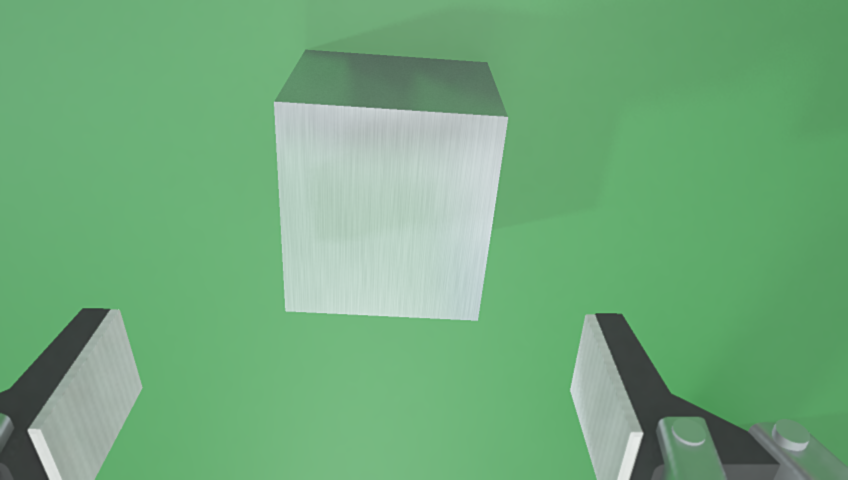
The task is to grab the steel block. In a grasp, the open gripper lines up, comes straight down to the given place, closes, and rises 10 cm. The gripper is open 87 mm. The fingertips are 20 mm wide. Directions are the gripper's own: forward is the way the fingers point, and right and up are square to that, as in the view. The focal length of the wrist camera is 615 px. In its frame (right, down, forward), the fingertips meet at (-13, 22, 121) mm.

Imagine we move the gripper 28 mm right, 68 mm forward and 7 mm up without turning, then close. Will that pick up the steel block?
No.

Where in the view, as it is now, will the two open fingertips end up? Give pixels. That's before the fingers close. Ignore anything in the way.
(322, 172) and (625, 177)

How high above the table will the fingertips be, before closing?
19 mm

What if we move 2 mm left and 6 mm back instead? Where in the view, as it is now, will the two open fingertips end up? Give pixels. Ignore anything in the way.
(107, 371) and (572, 374)

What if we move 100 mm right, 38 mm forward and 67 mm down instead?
(559, 436) and (837, 438)
